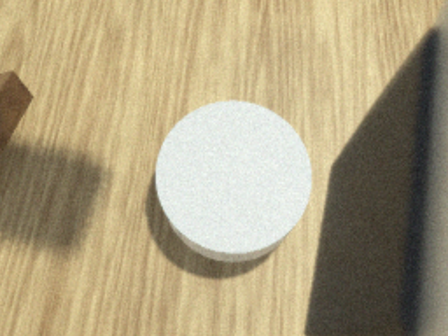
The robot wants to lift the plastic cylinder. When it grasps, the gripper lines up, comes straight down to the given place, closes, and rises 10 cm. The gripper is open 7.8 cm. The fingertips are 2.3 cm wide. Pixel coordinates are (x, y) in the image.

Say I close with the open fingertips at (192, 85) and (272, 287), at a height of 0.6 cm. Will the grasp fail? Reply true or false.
false
